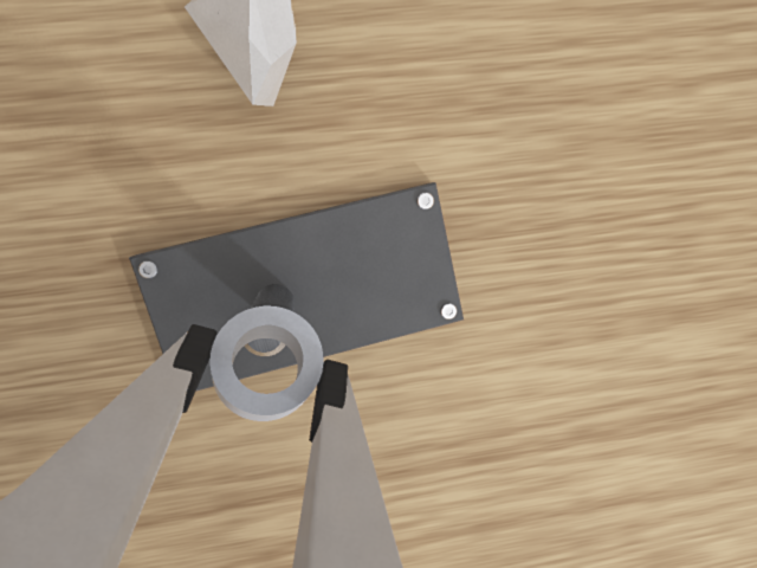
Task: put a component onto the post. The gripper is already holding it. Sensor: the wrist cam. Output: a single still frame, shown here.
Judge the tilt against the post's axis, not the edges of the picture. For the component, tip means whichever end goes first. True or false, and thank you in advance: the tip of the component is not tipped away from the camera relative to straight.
False
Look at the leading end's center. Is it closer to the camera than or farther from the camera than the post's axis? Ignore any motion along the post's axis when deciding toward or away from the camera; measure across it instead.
farther
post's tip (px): (264, 335)
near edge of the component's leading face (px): (280, 322)
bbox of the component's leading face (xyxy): [212, 320, 315, 421]
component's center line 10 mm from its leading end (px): (267, 360)
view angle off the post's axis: 17.8°
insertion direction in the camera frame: [-0.12, -0.19, 0.97]
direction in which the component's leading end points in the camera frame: [-0.26, 0.36, 0.90]
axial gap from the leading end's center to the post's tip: 13.6 mm
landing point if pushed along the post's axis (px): (270, 351)
